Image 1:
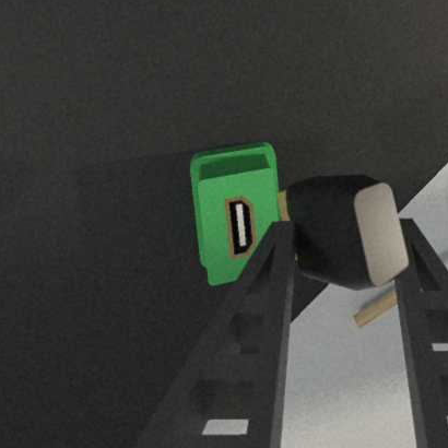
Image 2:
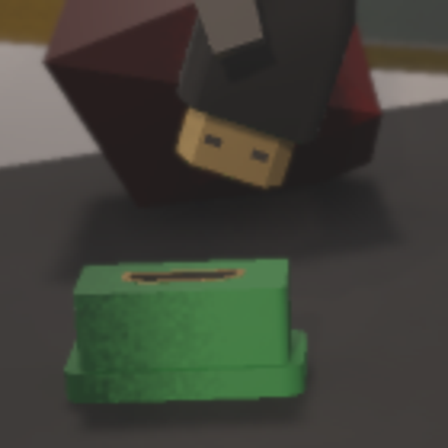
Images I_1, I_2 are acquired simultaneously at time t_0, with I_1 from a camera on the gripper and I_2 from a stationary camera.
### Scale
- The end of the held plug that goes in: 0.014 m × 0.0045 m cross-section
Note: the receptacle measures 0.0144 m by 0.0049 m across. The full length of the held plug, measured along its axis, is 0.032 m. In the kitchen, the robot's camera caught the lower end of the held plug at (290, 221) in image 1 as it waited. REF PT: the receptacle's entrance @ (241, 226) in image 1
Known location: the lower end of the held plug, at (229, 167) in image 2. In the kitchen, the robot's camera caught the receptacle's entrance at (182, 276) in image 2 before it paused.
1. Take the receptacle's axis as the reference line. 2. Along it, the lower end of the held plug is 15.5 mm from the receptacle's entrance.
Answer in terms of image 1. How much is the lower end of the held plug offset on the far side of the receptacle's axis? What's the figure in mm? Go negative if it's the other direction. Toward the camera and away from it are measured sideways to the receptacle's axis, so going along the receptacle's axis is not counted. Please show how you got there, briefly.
Image 1: tip at (290, 221), receptacle at (241, 226)
Image 2: tip at (229, 167), receptacle at (182, 276)
Let g be the gap along the axis, d the offset away from image 1's camera, and s the offset to the right in image 1
s ≈ 11.4 mm
In image 1 it looks 1.6 mm out along the axis: 0.5 g + 0.86 d - 0.08 s = 1.6
In image 2 it looks 13.1 mm out along the axis: 0.98 g - 0.01 d - 0.19 s = 13.1
Solving: g = 15.5 mm, d = -6.1 mm
=> -6.1

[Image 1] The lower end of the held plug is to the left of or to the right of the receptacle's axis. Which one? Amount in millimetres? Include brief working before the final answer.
Tip at (290, 221), receptacle at (241, 226)
Gap along the axis ≈ 15.5 mm
Pushed straight in, it lands at (279, 190)
Its miss has a component of 46.0 px to the right
Scale that way ≈ 4.03 px/mm
Offset = 46.0 / 4.03 = 11.4 mm
=> 11.4 mm right

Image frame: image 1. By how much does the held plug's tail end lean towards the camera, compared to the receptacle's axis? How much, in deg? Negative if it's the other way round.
18
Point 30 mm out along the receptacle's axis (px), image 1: (254, 309)
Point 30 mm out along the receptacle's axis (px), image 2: (167, 39)
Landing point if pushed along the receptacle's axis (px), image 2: (235, 290)

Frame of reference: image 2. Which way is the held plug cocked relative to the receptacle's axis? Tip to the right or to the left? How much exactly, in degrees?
18° left
